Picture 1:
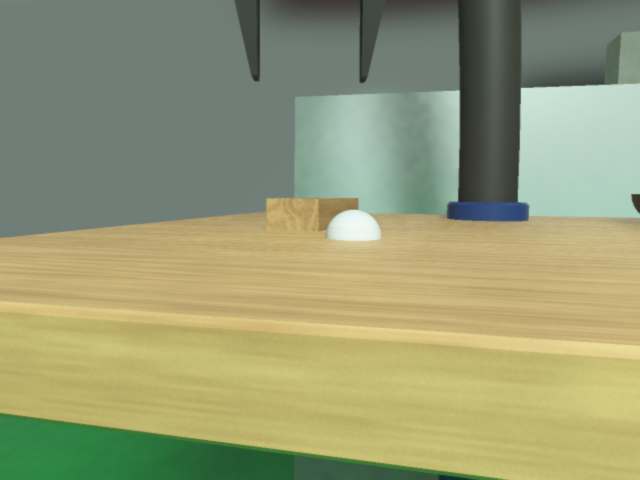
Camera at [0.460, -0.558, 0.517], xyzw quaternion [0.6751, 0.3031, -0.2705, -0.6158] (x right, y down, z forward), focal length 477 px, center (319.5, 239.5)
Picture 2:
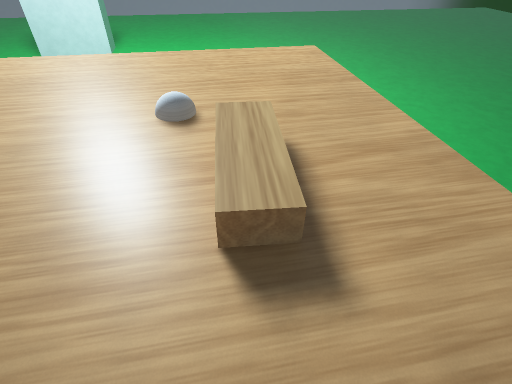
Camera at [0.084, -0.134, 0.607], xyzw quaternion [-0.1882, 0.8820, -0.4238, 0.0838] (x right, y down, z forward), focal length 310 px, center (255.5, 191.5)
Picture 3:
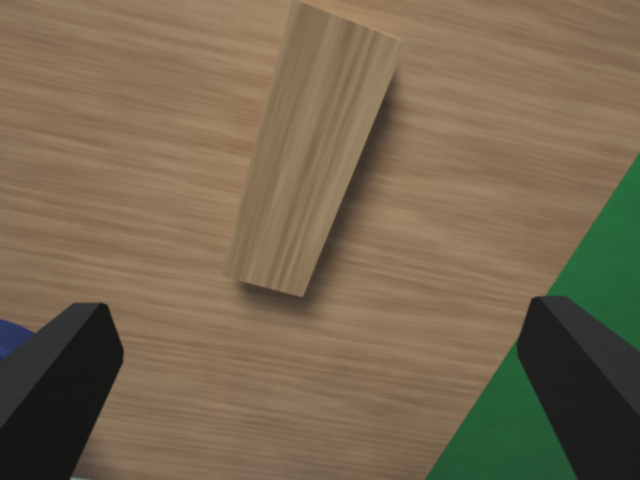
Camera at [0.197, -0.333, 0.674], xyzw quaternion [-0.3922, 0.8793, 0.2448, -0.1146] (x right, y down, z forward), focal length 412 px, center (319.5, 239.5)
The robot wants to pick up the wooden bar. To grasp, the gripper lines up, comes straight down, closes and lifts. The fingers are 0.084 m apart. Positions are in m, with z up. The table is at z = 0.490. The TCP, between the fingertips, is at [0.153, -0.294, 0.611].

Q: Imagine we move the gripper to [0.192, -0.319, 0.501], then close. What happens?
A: It's held firmly, and lifts cleanly.

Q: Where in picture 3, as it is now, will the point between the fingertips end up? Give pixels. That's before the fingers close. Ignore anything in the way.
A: [298, 31]

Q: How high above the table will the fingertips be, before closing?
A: 0.011 m

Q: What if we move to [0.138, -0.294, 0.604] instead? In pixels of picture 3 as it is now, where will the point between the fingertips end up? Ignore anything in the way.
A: [362, 339]

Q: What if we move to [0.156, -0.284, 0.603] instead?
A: [279, 315]

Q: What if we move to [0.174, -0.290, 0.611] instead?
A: [232, 275]

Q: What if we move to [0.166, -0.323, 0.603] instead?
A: [388, 181]

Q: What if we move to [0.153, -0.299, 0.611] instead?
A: [336, 313]

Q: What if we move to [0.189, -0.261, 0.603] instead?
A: [94, 283]

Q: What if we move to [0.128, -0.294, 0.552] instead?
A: [366, 247]
